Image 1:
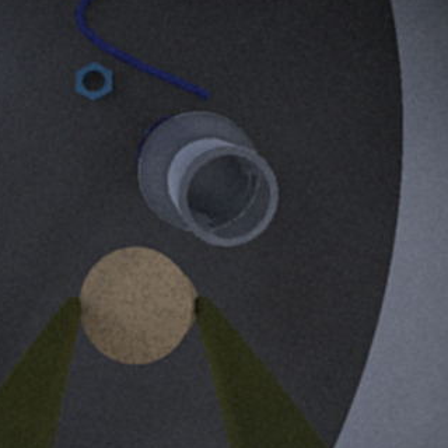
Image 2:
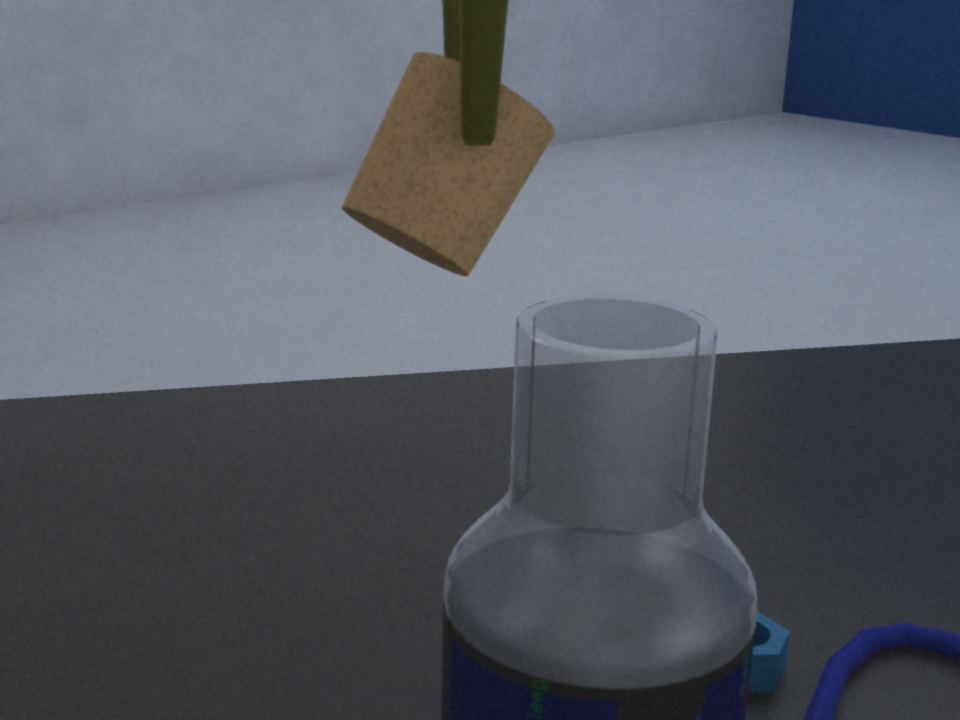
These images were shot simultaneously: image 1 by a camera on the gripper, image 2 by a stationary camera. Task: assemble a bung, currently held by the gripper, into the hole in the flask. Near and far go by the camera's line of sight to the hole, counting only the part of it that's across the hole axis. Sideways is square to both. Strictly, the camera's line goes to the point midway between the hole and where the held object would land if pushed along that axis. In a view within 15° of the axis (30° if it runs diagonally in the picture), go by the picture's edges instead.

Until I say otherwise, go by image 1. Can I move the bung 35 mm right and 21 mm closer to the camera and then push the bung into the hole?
Not yet. Swing the bung's rear end 2.9 deg right and 34.1 deg farther from the camera, pivoting on its leading end. Then make that move, and slide it straight in.
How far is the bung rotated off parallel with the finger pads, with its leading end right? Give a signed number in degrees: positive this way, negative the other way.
17.1
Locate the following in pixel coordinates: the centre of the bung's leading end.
(159, 304)
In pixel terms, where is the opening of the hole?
(230, 197)
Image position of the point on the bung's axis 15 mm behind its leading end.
(147, 305)
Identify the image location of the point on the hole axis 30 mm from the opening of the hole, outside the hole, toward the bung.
(262, 227)
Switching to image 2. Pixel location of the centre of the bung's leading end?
(405, 242)
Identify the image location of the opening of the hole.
(616, 322)
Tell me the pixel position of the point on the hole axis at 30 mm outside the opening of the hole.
(628, 141)
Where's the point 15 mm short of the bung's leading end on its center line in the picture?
(444, 167)
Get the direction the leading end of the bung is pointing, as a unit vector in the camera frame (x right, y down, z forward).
[-0.47, 0.88, -0.05]
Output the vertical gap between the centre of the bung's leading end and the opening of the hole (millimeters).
8
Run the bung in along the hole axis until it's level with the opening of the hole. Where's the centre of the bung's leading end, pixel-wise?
(404, 286)
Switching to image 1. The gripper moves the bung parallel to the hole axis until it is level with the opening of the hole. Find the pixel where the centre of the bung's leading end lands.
(157, 292)
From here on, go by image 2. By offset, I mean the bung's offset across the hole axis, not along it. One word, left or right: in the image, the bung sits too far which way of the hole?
left
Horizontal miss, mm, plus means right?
-37 mm
